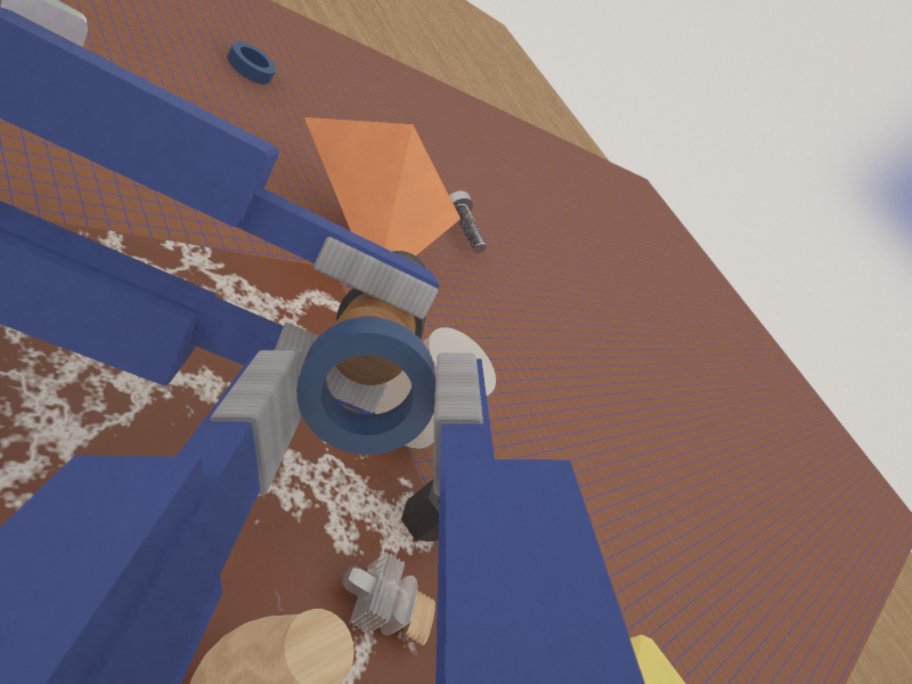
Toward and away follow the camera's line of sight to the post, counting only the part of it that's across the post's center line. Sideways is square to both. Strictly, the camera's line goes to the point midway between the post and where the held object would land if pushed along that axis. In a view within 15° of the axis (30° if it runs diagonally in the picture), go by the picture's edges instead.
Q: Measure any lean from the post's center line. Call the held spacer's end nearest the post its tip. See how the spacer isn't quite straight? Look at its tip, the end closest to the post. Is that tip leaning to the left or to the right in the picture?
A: Left
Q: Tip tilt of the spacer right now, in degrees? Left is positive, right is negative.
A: +7.0°
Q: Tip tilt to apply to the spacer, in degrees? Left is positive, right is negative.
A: -7.0°
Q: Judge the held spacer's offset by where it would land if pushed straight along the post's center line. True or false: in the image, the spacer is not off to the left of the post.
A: True
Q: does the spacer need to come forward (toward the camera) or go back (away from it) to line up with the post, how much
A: forward, 5.8 mm
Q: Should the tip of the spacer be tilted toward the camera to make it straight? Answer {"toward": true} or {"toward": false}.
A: {"toward": false}
